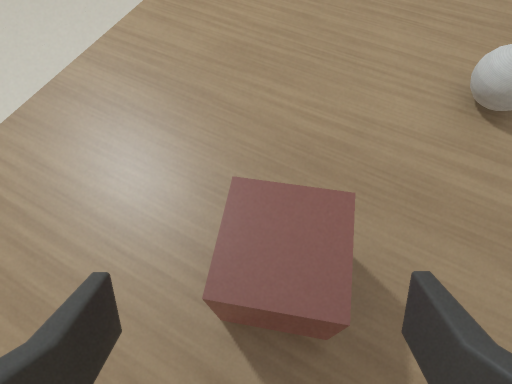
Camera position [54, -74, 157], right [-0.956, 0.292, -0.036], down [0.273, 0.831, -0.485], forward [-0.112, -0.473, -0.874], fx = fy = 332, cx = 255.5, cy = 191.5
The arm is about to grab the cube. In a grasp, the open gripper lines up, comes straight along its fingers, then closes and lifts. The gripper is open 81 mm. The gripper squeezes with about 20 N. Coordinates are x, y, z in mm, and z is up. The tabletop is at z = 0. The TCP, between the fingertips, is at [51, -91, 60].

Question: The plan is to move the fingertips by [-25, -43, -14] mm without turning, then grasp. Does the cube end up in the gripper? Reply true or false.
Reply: true
